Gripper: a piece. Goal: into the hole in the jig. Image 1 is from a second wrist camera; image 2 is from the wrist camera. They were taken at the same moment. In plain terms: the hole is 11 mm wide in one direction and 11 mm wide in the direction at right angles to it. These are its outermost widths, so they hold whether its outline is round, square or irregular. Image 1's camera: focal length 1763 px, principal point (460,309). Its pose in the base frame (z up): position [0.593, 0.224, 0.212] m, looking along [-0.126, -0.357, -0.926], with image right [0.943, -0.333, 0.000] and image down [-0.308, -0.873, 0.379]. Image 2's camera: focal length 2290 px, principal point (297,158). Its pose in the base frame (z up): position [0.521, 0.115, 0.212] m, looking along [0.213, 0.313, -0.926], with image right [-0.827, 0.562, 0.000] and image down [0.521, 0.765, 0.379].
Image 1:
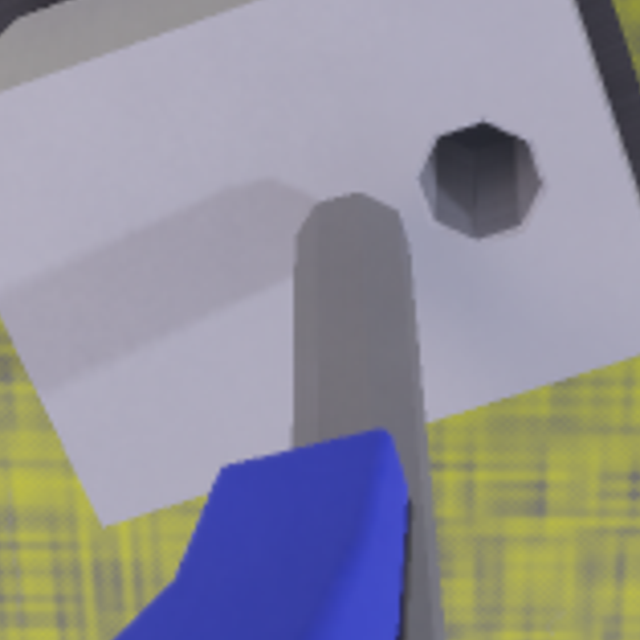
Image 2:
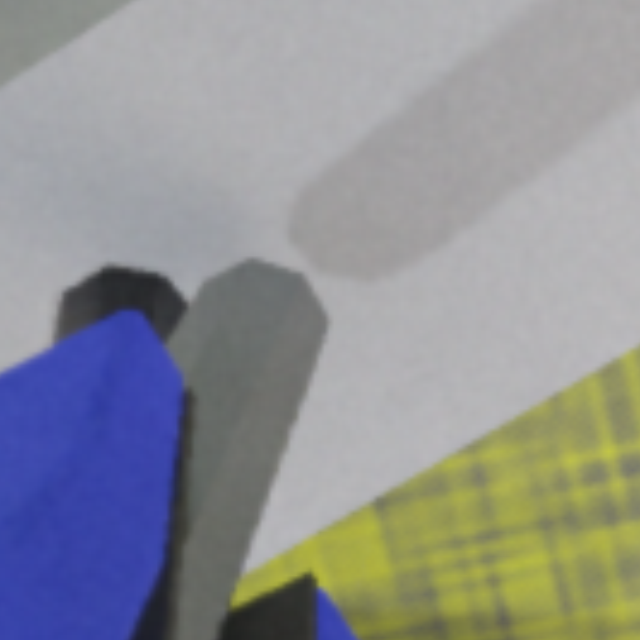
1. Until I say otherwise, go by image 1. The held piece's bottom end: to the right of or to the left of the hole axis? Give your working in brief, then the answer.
Leading end at (352,240), hole at (480,183)
Gap along the axis ≈ 9.1 mm
Pushed straight in, it lands at (357,208)
Its miss has a component of 120.4 px to the left
Scale that way ≈ 10.44 px/mm
Offset = 120.4 / 10.44 = 11.5 mm
So: left
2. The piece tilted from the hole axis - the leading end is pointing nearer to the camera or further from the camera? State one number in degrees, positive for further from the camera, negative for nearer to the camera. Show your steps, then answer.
Leading end at (352,240)
20 mm back along its center line: (357,367)
If it were straight, that would be at (338,326)
The difference has a component of 41.9 px further from the camera
At about 11.33 px/mm, that's 41.9 / 11.33 = 3.7 mm
Its tail end leans asin(3.7 / 20) = 11° that way, so its leading end points nearer to the camera
So: -11
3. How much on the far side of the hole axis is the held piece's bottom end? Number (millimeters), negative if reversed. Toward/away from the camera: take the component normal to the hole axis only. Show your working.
Image 1: leading end at (352,240), hole at (480,183)
Image 2: leading end at (260,324), hole at (125,335)
Let g be the gap along the axis, d the offset away from image 1's camera, and s the offset to the right in image 1
s ≈ -11.5 mm
In image 1 it looks 4.8 mm out along the axis: 0.31 g + 0.94 d + 0.1 s = 4.8
In image 2 it looks -2.2 mm out along the axis: 0.45 g - 0.84 d + 0.3 s = -2.2
Solving: g = 9.0 mm, d = 3.4 mm
So: 3.4
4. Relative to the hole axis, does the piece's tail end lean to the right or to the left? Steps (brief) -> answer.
Leading end at (352,240)
20 mm back along its center line: (357,367)
If it were straight, that would be at (338,326)
The difference has a component of 21.1 px to the right
At about 12.31 px/mm, that's 21.1 / 12.31 = 1.7 mm
Its tail end leans asin(1.7 / 20) = 5° that way, so its leading end points to the left
So: right
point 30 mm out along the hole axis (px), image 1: (484,301)
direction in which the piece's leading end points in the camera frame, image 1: [-0.07, -0.55, 0.83]
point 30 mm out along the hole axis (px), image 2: (93,538)
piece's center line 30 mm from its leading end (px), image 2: (194,465)
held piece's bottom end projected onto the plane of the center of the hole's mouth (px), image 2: (261,272)
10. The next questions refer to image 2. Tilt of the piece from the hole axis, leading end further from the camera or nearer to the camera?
further
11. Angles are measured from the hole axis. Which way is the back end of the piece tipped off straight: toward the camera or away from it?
The back end is tipped toward the camera.
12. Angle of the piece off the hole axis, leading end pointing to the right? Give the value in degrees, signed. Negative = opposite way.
8
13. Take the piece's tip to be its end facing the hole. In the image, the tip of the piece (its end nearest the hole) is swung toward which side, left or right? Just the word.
right
